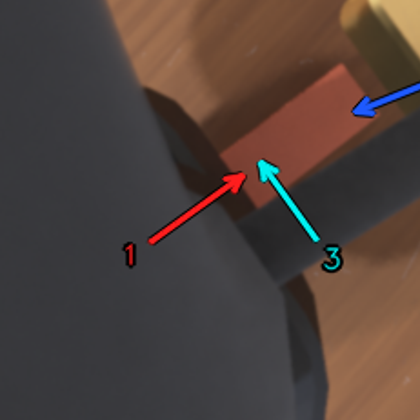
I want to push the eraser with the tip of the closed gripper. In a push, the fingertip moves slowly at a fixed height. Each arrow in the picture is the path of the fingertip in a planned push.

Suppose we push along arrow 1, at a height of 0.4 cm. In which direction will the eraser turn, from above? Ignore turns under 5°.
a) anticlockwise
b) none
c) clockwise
b
